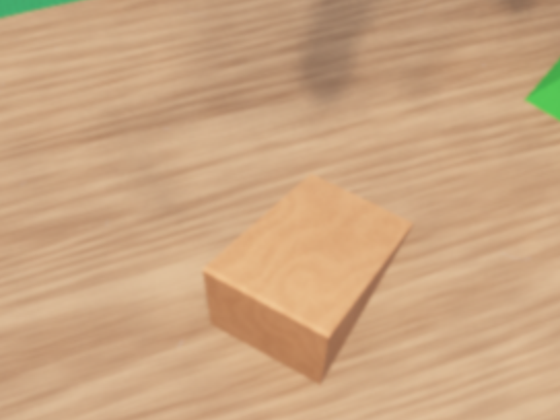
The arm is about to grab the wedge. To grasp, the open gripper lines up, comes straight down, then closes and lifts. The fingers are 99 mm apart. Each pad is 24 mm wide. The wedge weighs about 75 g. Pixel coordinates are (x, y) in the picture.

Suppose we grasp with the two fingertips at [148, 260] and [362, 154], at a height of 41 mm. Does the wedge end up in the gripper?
No
